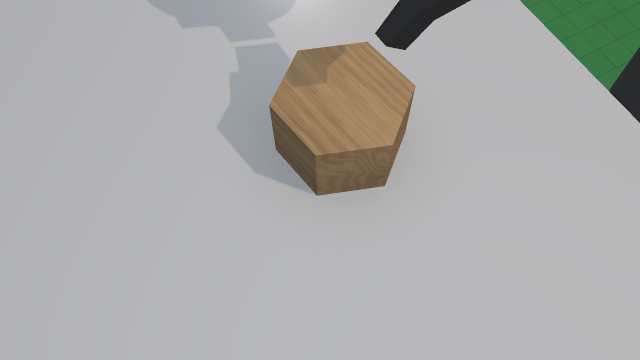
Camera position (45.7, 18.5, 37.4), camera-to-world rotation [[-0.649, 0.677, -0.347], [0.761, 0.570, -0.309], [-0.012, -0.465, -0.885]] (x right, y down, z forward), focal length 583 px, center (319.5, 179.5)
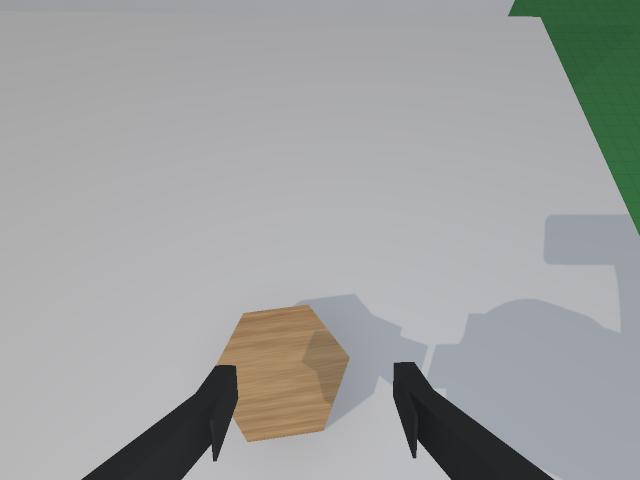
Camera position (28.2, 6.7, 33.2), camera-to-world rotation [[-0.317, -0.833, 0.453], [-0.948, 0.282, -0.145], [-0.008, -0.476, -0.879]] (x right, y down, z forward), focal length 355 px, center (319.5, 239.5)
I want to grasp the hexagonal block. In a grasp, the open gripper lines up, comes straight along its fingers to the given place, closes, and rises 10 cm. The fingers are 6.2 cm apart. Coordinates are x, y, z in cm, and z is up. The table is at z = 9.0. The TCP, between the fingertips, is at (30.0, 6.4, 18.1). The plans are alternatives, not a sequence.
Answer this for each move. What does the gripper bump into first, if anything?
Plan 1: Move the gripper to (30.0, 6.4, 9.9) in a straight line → The hexagonal block
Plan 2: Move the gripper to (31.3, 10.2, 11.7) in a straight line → The hexagonal block
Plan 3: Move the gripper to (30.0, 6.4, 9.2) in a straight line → The hexagonal block
